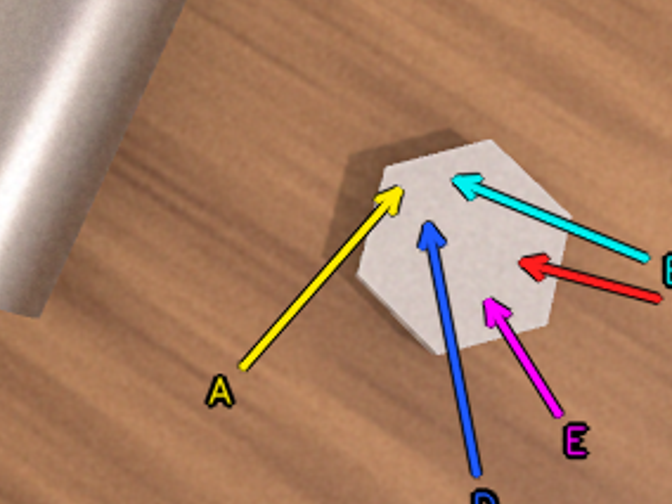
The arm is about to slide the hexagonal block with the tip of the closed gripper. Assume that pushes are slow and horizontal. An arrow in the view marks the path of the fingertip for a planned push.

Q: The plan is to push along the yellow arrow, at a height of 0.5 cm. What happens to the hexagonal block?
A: It slides, and turns clockwise by about 45° (seen from above).
